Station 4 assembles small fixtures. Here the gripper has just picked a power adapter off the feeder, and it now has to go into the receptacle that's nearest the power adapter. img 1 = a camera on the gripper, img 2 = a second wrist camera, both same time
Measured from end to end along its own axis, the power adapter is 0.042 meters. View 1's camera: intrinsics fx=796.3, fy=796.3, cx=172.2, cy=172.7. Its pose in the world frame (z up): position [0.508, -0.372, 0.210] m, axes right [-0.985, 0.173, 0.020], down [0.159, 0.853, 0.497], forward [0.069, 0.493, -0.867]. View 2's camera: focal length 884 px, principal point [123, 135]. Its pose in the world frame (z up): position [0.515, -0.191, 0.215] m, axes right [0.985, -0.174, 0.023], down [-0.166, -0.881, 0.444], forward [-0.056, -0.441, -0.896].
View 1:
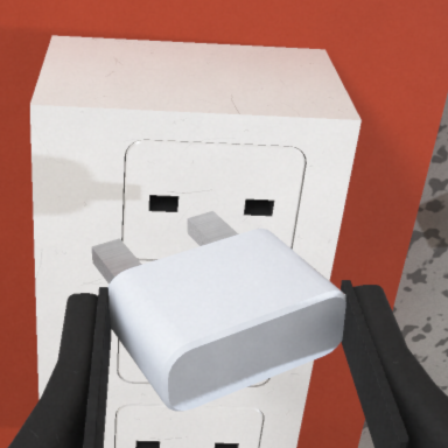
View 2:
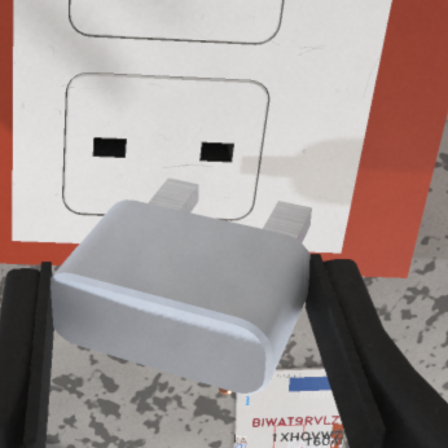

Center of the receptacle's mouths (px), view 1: [211, 205]
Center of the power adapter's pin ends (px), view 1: [153, 235]
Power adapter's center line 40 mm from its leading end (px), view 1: [256, 345]
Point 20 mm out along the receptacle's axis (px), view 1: [217, 256]
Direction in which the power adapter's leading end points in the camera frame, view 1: [-0.46, -0.41, 0.79]
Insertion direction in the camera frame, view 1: [-0.02, -0.50, 0.87]
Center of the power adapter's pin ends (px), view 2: [238, 199]
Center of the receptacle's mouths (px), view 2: [163, 150]
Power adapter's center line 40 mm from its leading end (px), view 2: [156, 327]
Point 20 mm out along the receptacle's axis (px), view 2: [170, 199]
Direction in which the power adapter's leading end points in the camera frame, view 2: [0.42, -0.43, 0.80]
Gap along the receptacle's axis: 15.7 mm
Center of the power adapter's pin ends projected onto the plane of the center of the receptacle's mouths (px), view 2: [227, 161]
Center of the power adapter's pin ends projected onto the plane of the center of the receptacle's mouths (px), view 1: [153, 196]
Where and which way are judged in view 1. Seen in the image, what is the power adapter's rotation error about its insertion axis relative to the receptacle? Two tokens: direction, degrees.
anticlockwise 5
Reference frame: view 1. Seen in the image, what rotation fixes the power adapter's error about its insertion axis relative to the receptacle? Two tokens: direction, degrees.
clockwise 5
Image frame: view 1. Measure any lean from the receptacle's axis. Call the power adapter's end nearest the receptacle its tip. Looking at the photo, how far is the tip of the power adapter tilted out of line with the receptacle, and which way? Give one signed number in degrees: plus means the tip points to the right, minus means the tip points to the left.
-26°
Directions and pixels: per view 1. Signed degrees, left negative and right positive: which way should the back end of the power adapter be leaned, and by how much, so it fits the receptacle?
-26°
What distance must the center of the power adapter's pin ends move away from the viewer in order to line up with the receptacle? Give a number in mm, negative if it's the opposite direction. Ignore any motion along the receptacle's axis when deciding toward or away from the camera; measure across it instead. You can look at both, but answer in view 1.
3.5
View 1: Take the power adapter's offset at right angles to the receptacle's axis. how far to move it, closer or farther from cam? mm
farther, 3.5 mm
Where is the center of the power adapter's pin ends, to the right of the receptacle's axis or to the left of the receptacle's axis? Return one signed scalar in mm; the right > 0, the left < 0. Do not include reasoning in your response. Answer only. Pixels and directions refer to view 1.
-13.1
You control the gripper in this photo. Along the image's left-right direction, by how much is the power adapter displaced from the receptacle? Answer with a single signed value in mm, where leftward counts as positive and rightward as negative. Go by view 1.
+13.1 mm
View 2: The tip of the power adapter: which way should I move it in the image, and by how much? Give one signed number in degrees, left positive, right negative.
26°
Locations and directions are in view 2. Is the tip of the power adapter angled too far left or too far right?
Too far right
